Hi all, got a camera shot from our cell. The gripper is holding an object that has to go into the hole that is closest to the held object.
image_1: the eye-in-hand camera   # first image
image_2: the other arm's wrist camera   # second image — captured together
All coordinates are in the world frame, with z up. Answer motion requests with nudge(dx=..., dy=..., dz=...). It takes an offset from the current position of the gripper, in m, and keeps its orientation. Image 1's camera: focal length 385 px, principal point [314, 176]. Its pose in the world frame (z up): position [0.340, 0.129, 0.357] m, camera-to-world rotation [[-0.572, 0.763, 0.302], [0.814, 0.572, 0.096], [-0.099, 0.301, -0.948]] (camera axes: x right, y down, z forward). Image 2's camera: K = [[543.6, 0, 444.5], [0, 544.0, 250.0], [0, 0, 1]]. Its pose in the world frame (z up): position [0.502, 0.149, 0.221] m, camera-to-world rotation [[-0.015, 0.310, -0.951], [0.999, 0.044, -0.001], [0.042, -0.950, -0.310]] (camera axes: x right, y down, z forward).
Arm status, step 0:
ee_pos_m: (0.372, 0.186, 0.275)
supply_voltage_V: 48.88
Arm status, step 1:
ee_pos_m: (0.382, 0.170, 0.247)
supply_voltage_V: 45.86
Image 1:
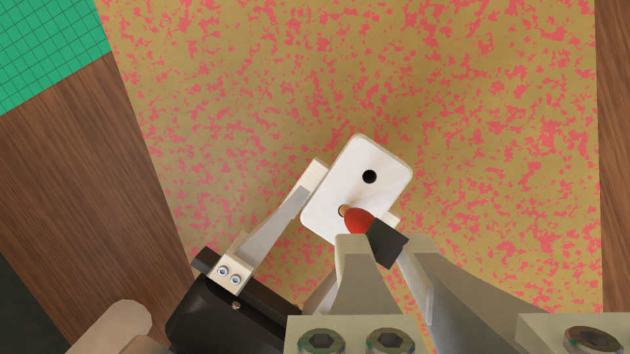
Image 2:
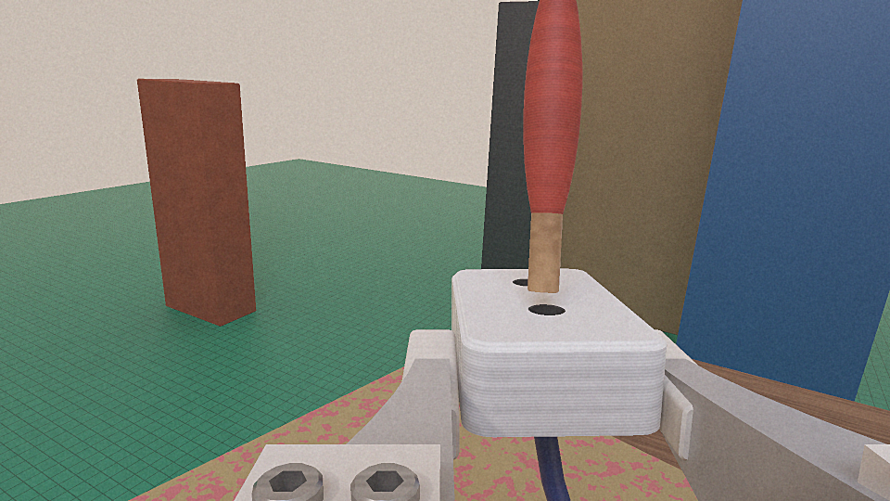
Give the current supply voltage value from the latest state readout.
45.86 V
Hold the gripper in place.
nudge(dx=0.000, dy=0.000, dz=0.000)
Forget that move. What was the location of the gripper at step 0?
(0.372, 0.186, 0.275)
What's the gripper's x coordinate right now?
0.382
